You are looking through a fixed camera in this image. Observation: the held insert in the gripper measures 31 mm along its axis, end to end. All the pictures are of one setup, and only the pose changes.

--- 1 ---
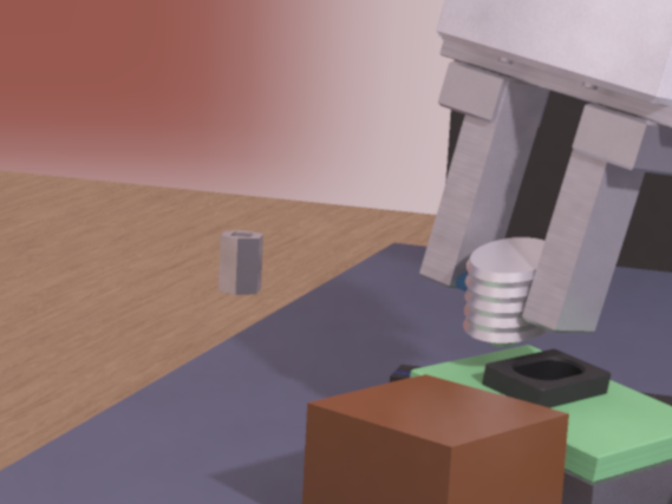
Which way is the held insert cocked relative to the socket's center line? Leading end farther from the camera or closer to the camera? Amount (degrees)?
farther, 8°

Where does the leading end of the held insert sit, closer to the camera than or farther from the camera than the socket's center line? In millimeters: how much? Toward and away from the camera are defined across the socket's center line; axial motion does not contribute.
farther, 10.9 mm

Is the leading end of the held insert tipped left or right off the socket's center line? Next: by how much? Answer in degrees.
right, 6°
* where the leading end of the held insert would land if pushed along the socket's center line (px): (506, 349)

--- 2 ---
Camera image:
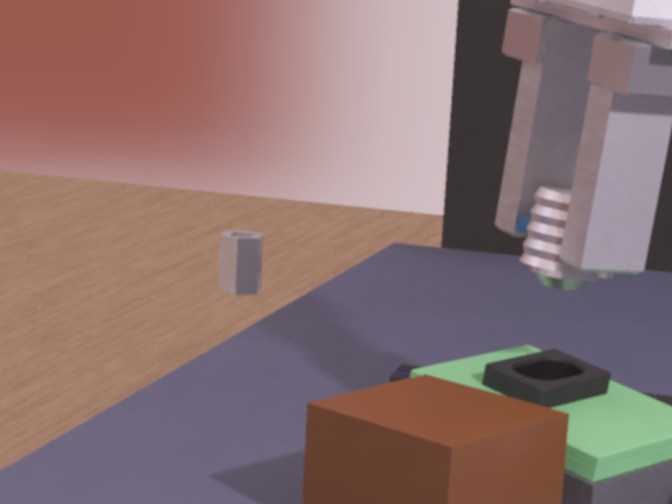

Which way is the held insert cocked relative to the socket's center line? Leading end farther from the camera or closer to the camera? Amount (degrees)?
closer, 11°

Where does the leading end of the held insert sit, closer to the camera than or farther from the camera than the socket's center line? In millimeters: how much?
farther, 2.4 mm

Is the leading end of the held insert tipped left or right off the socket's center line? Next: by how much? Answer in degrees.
left, 2°
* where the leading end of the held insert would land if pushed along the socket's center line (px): (545, 365)

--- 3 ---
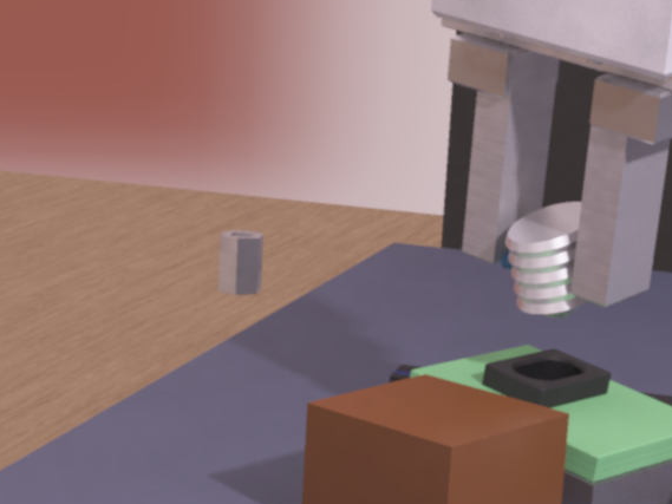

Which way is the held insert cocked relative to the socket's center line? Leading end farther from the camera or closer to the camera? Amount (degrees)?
farther, 9°

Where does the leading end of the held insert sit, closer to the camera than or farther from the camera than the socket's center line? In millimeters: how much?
farther, 2.4 mm

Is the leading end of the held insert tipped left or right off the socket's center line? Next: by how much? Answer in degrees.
right, 19°
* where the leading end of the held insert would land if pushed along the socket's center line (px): (554, 367)
